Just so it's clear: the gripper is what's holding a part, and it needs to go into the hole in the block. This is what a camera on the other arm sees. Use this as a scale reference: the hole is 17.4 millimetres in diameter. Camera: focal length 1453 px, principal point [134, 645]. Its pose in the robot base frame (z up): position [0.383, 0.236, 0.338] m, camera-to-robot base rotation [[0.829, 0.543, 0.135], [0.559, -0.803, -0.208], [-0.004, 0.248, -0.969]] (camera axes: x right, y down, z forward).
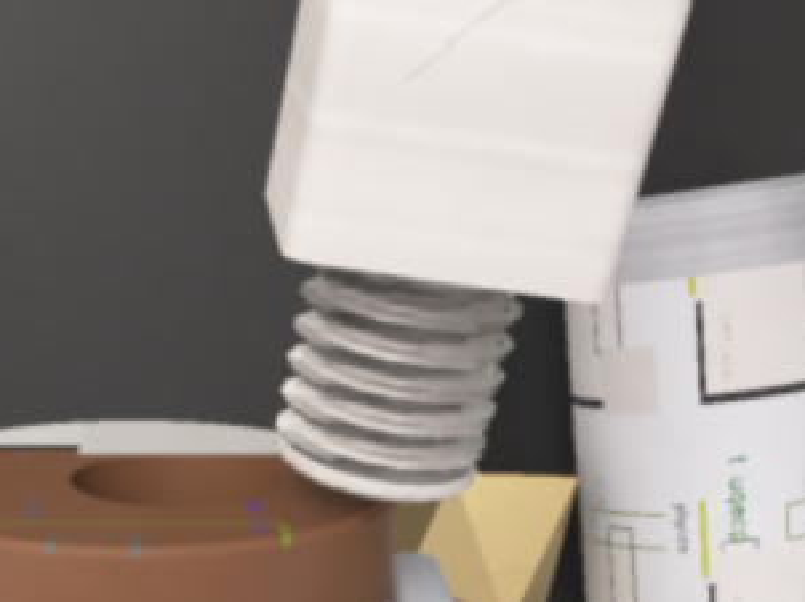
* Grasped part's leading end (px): [372, 462]
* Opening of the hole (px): [175, 479]
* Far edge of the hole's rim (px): [182, 454]
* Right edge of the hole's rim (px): [282, 481]
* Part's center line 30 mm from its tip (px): [468, 43]
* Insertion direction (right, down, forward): [0.00, 0.93, 0.35]
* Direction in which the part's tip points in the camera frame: [-0.13, 0.87, 0.48]
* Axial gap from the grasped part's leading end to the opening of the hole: 3.1 mm
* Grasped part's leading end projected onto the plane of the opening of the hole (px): [370, 501]
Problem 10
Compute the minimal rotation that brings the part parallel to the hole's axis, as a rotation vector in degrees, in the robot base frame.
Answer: [-6, -5, 8]
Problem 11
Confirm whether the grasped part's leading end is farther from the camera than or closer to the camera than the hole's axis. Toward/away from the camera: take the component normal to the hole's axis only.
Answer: Closer
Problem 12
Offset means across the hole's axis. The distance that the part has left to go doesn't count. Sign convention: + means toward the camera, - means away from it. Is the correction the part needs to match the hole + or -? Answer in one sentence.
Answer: The correction is -.
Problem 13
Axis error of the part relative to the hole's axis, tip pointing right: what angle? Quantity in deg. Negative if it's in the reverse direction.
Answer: -8
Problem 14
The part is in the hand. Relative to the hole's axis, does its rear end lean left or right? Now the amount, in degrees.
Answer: Right, 8°
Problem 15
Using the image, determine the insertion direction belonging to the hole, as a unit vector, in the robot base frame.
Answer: [0.56, -0.82, -0.11]
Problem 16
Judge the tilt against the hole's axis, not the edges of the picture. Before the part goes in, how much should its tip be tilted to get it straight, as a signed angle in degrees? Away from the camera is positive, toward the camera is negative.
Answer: -7°
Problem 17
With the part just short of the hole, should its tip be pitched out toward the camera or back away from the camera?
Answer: Out toward the camera
